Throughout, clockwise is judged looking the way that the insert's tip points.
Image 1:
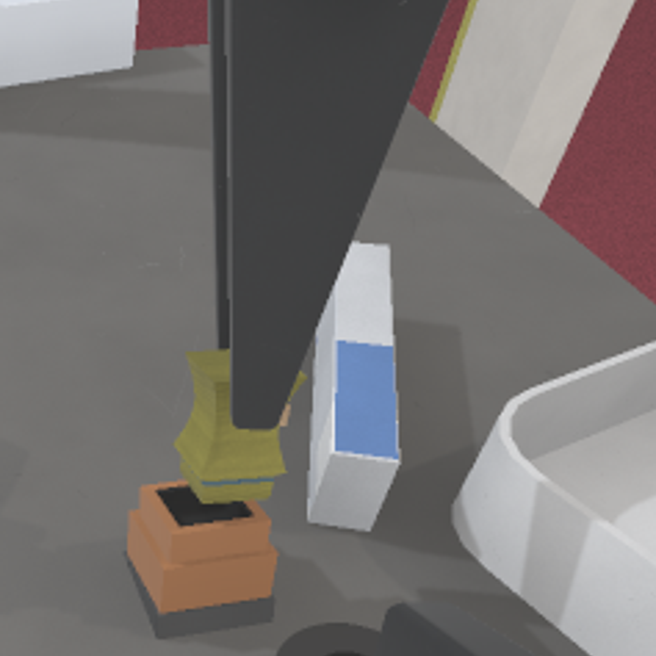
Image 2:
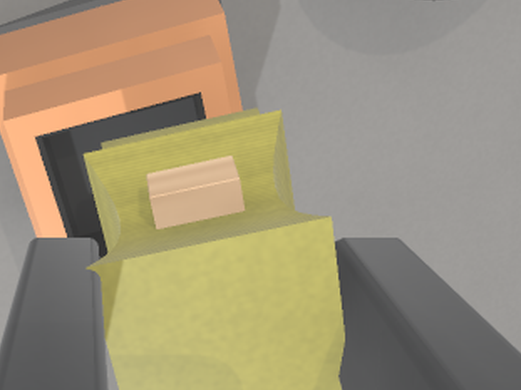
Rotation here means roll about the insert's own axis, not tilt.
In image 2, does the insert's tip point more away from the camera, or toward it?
away
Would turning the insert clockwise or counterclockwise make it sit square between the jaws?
clockwise
